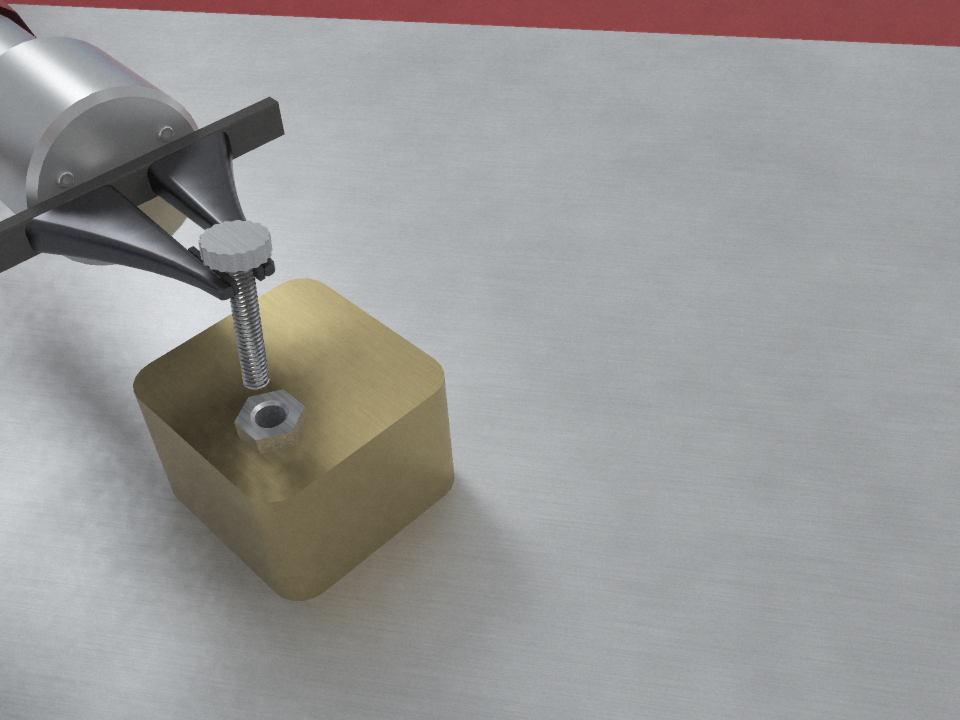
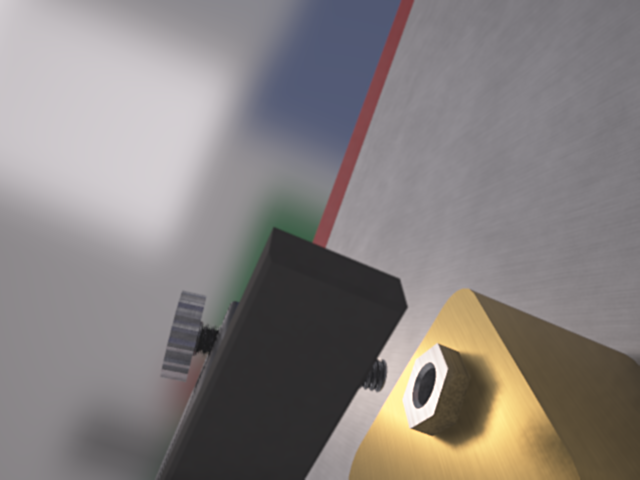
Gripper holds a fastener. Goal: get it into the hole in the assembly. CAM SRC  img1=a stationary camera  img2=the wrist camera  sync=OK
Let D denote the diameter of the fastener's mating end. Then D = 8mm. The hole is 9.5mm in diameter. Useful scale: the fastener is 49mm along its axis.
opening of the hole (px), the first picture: [269, 414]
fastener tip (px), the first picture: [256, 382]
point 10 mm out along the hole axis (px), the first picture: [263, 391]
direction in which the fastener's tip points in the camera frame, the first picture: [0.00, 0.81, 0.59]
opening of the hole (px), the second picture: [423, 385]
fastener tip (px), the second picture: [381, 375]
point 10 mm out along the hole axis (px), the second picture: [387, 371]
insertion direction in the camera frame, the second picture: [0.91, 0.38, 0.17]
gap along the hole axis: 11.9 mm
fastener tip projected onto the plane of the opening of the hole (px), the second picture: [426, 392]
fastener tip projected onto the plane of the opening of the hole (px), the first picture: [263, 409]
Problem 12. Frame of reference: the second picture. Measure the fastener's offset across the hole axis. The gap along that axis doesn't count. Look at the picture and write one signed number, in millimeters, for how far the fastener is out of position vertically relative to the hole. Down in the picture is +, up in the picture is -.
+1.4 mm
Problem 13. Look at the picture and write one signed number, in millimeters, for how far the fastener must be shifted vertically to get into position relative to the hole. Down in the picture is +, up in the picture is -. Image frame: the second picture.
-1.4 mm
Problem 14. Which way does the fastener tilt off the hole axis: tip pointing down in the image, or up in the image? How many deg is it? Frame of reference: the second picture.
up, 9 degrees
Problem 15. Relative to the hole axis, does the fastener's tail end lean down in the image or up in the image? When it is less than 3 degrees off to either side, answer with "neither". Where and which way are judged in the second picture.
down
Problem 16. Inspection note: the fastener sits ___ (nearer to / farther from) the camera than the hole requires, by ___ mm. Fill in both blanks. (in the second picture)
Nearer to, 2.5 mm
